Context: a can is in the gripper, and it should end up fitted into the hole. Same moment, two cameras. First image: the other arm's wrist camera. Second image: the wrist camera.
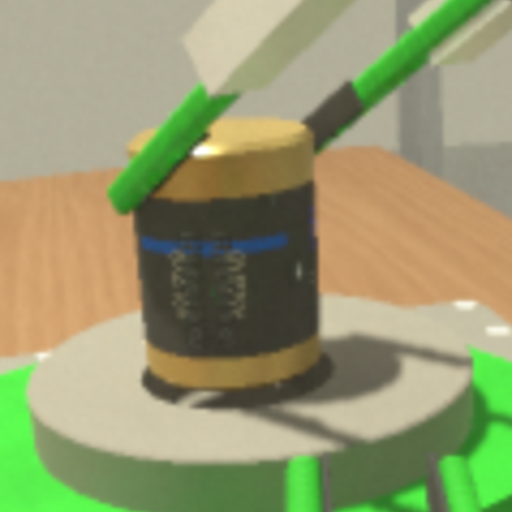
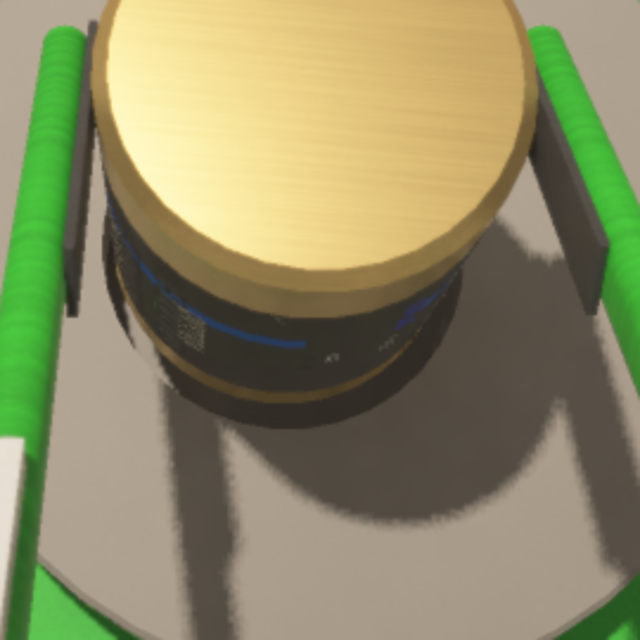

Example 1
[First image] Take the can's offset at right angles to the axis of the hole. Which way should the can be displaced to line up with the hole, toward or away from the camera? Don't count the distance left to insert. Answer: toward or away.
away
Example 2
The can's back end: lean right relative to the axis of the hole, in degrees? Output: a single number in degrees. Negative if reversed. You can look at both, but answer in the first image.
0
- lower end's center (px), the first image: (234, 360)
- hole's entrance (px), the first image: (237, 370)
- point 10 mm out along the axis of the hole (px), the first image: (235, 339)
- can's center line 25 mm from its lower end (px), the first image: (229, 280)
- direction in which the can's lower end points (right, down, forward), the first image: [0.04, 0.92, 0.40]
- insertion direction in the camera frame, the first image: [0.04, 0.92, 0.40]
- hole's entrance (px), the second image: (283, 240)
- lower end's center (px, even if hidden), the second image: (278, 236)
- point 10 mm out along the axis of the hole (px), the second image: (287, 222)
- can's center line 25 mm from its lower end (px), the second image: (289, 186)
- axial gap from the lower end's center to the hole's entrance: 3.9 mm
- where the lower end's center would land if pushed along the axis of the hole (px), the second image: (276, 243)
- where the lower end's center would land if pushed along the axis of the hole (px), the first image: (235, 371)
